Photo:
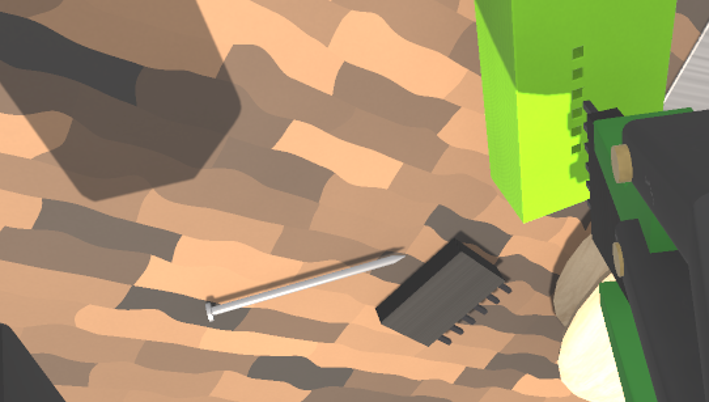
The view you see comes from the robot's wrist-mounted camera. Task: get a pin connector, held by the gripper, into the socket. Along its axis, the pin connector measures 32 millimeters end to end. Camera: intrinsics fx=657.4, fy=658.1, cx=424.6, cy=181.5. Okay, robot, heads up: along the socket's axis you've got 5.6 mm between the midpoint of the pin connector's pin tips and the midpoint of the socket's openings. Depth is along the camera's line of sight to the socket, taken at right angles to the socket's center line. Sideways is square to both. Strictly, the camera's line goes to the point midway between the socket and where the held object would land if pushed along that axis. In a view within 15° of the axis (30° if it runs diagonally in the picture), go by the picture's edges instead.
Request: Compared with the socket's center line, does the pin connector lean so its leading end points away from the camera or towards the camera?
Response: Away
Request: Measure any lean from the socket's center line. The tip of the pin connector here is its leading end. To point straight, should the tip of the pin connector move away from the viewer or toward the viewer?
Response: toward
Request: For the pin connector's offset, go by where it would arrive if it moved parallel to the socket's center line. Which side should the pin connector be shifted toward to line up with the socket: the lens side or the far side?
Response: the lens side
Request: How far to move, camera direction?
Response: 8.1 mm toward the camera.
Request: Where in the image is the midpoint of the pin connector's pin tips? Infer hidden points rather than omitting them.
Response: (588, 154)
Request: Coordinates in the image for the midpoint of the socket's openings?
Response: (577, 104)
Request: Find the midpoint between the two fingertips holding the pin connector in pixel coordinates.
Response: (641, 216)
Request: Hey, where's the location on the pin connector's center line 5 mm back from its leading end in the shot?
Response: (596, 166)
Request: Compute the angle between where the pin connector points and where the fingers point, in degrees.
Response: 9
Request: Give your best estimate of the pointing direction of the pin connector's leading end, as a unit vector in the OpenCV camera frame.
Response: [-0.14, -0.53, 0.83]
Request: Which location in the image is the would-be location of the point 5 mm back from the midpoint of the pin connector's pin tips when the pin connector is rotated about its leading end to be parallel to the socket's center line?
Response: (600, 167)
